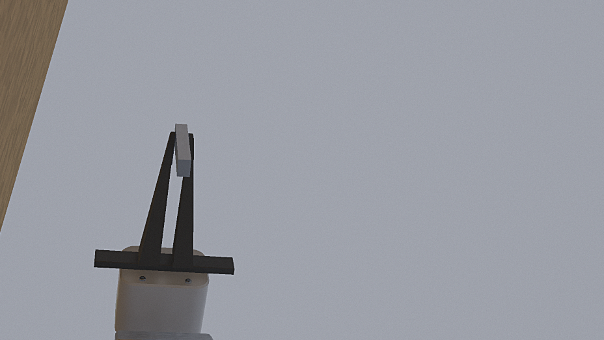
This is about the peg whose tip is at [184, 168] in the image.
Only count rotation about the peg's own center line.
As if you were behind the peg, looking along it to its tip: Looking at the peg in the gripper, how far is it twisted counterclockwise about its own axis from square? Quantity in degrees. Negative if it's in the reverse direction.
-2
